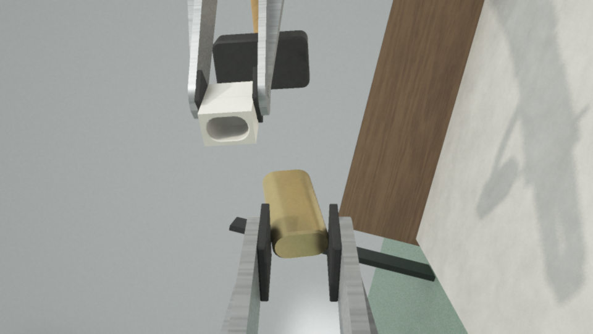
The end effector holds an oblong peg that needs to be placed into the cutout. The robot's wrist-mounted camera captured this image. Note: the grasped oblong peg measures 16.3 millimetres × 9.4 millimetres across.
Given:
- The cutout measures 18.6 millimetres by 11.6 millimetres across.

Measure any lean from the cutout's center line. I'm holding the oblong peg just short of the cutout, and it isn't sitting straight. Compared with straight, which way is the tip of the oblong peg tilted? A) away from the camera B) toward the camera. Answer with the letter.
A
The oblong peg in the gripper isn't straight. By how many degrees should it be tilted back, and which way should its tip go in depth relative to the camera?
6°, tip toward the camera
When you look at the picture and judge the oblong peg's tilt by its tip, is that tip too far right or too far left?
The tip is too far left.
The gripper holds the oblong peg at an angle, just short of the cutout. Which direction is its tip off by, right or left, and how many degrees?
Left, 8 degrees
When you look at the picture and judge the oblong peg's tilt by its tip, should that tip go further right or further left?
The tip should go further right.
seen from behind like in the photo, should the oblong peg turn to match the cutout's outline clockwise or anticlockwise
anticlockwise
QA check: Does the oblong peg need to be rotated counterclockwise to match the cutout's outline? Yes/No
Yes
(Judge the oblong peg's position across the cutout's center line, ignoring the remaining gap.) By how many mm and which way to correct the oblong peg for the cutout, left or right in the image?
25.0 mm left
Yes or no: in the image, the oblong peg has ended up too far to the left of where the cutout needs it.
No
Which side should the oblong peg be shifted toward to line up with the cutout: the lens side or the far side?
the far side
